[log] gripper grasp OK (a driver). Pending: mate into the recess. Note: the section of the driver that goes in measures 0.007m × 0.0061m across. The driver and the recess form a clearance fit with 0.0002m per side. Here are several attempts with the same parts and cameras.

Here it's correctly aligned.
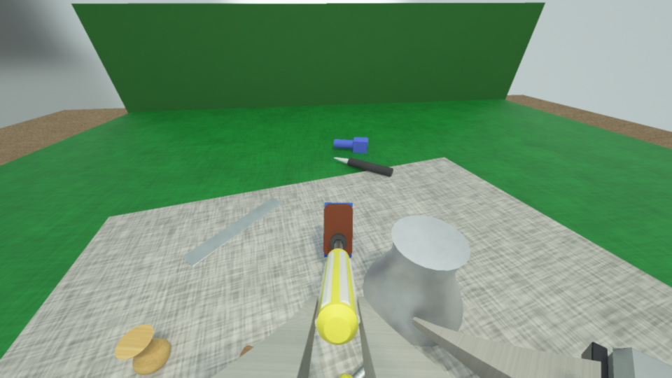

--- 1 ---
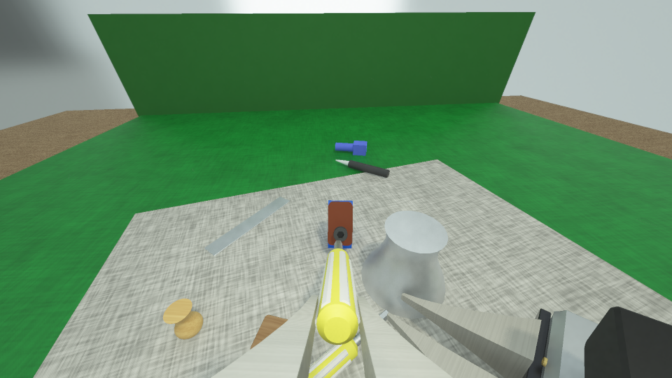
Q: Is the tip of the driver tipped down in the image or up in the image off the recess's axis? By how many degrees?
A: 0°

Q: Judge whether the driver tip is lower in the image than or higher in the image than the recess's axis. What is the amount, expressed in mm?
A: Higher, 0.1 mm

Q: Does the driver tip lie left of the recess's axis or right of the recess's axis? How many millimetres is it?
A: Left, 2.2 mm

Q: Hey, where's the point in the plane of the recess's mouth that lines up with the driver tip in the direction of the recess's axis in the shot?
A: (338, 234)

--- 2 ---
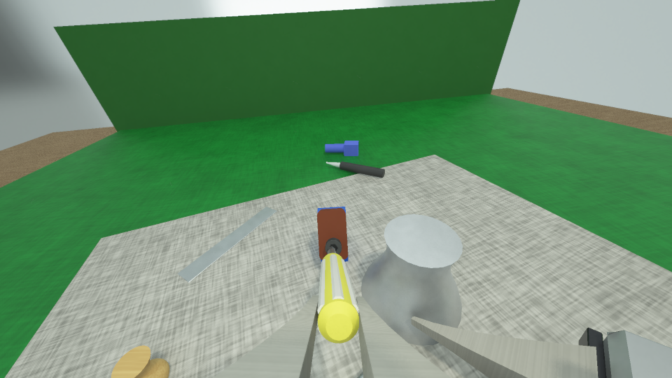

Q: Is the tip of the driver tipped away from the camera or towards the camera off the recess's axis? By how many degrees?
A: Away, 3°

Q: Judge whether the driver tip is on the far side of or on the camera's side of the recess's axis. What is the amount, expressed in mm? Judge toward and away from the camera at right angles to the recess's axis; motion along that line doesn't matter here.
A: Far side, 1.6 mm

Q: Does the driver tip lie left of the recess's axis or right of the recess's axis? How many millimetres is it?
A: Left, 1.7 mm

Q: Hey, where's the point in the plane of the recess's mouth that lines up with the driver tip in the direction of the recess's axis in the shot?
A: (331, 249)

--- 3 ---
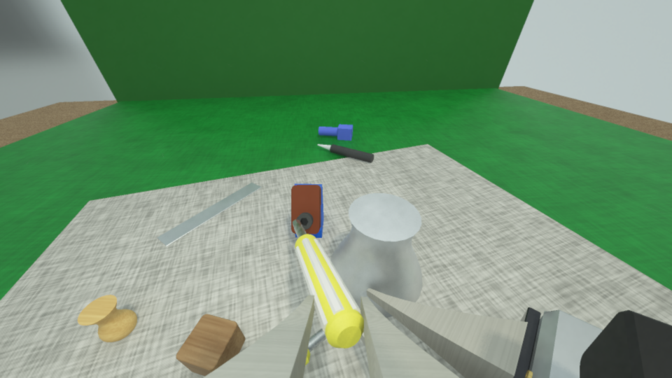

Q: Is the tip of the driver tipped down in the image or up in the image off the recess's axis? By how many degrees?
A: Up, 10°

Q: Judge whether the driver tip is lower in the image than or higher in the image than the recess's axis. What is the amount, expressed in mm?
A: Higher, 1.7 mm

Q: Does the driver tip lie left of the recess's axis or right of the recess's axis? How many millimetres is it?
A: Left, 4.7 mm

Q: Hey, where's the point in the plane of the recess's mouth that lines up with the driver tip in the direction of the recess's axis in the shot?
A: (298, 220)
